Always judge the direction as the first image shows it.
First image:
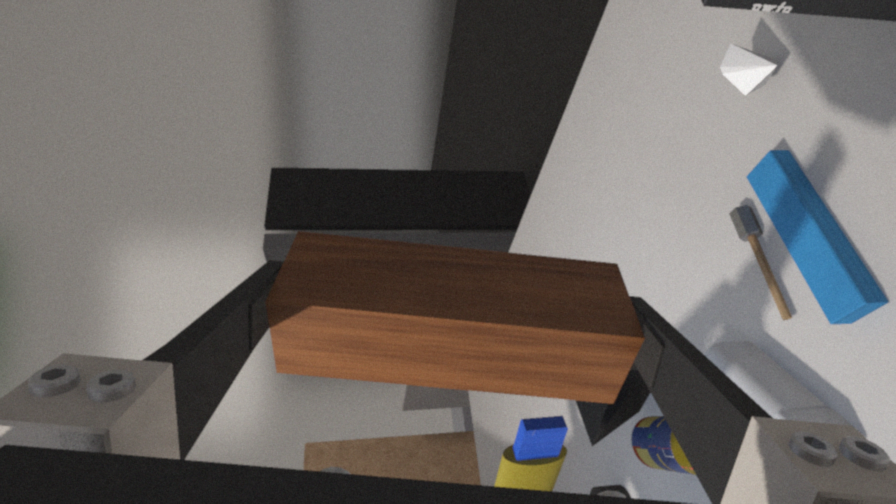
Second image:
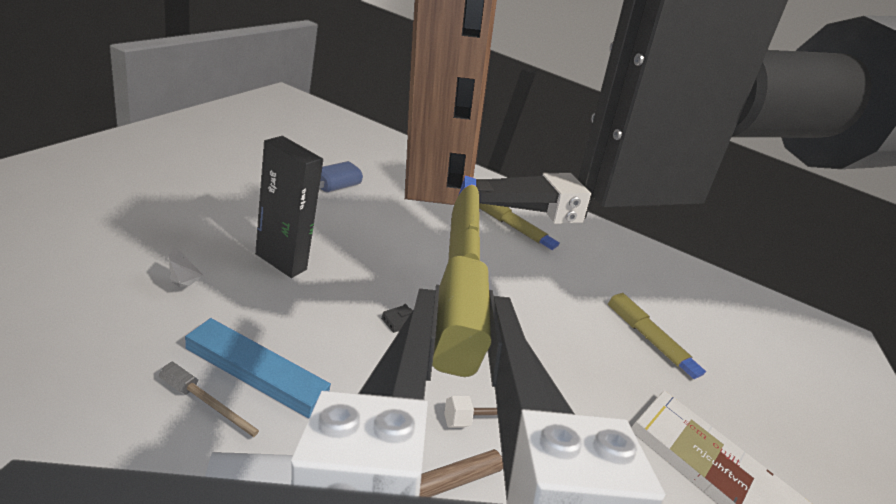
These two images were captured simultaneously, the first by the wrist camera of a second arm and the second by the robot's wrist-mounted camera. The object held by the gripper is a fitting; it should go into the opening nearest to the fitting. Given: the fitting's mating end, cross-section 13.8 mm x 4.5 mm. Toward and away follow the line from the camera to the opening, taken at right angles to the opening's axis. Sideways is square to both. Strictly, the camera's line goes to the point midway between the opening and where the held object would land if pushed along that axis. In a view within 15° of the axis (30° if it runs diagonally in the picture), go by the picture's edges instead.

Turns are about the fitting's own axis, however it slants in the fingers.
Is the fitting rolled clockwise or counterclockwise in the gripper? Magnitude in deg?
11.0° counterclockwise
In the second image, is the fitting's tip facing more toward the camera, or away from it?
Away
